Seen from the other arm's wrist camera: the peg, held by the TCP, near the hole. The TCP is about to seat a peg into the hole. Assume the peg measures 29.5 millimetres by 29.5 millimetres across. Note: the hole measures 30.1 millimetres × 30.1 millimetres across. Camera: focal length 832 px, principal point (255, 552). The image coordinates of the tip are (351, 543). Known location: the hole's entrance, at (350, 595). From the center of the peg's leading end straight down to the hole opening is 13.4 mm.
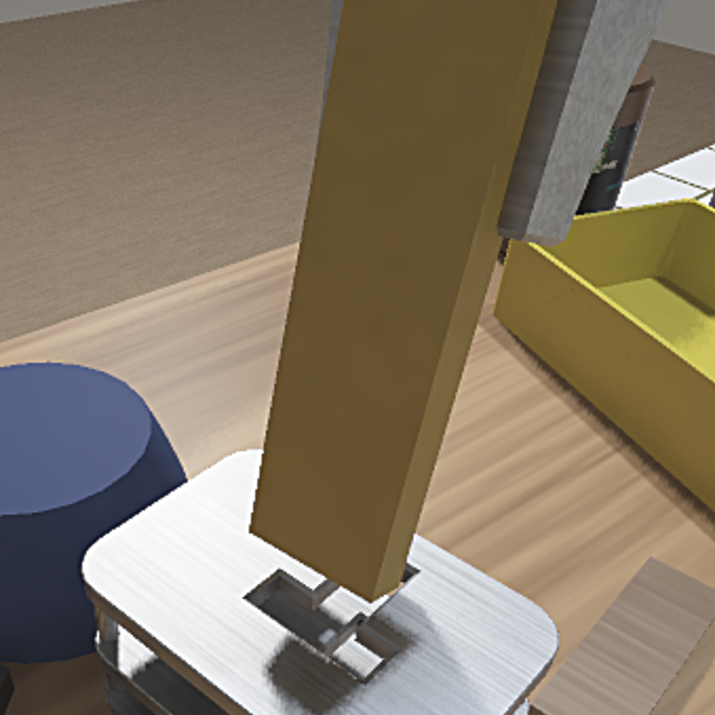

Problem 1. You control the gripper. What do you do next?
Swing the peg's tail end 6° left and 16° to the near side, pivoting on its tip. Move the peg 1 mm right and 2 mm to the near side. Then guide it straight in.
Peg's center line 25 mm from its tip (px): (381, 426)
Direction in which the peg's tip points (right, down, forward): [-0.16, 0.85, 0.51]
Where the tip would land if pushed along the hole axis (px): (345, 589)
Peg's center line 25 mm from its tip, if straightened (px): (365, 442)
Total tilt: 17°
